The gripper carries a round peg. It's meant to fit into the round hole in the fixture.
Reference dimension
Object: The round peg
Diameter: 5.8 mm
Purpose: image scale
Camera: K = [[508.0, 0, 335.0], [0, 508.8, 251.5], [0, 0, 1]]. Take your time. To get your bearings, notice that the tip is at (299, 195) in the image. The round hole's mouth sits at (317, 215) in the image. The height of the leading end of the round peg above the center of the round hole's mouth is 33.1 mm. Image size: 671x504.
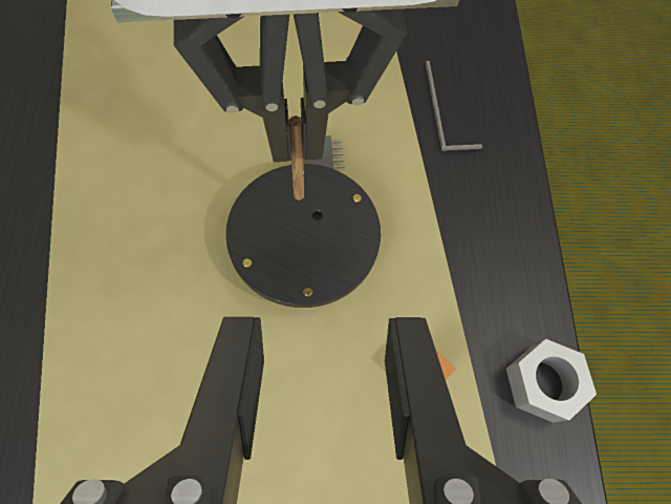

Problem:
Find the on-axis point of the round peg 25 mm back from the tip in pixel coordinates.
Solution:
(297, 171)

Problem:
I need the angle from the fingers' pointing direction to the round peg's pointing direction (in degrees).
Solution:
0

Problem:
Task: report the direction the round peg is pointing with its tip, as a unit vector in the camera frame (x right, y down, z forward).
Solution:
[-0.04, 0.37, 0.93]

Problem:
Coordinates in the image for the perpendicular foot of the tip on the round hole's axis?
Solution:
(317, 189)

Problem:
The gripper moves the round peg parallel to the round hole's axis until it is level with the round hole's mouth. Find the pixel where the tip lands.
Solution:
(300, 220)

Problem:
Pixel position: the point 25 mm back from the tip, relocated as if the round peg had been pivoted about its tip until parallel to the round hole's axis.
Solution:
(297, 171)

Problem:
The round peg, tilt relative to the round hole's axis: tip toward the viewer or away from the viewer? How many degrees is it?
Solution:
0°

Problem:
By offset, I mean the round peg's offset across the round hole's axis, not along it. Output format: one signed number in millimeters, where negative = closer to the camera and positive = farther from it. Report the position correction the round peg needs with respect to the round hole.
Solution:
3.8
